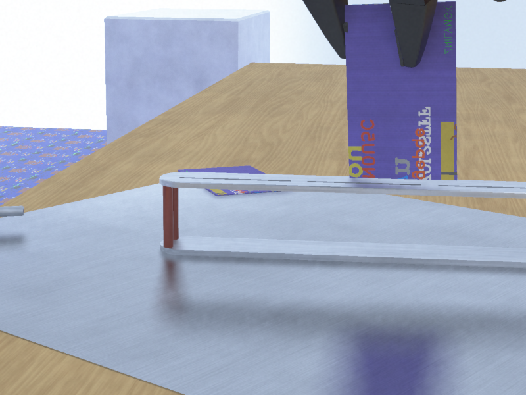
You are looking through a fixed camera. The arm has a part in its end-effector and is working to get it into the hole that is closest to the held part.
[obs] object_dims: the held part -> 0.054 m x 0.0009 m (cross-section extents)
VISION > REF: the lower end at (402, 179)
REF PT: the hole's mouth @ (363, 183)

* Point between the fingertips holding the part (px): (379, 61)
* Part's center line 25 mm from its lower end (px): (401, 129)
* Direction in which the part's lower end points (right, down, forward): [0.05, 0.97, 0.23]
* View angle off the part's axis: 77.7°
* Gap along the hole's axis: 1.6 mm
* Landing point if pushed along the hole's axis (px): (402, 182)
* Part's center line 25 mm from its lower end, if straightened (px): (404, 129)
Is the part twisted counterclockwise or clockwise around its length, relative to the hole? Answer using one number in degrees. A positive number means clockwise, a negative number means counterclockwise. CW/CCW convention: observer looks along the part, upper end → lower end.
14.0
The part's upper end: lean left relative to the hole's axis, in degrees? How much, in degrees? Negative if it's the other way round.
3.3
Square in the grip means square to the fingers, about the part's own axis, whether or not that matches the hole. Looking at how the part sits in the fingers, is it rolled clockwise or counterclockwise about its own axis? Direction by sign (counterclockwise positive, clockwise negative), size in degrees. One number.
18.9
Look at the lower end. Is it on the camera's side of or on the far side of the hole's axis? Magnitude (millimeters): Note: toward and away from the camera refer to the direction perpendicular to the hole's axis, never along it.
Unclear from this view: somewhere between 0.0 mm and 11.0 mm to the far side. A closer look or another angle would help.
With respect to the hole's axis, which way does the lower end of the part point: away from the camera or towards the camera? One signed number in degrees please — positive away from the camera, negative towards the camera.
1.0
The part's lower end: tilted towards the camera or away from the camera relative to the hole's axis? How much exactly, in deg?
1.0° away
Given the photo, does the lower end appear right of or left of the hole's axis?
Right
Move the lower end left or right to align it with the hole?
Left
